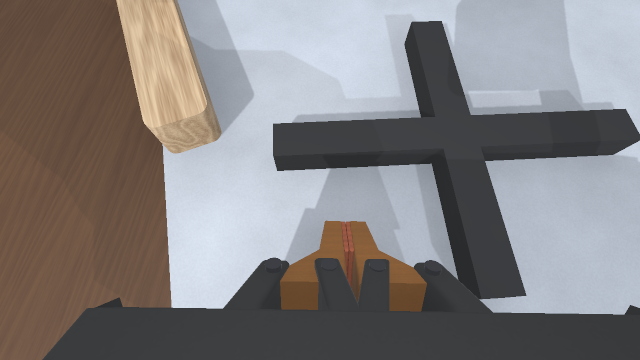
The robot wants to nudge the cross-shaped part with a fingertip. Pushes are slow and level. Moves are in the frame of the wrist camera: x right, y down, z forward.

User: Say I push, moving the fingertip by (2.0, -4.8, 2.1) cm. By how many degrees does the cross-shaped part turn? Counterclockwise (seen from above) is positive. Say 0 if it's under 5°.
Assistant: -18

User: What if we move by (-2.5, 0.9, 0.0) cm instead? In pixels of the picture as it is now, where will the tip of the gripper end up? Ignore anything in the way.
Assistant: (275, 267)
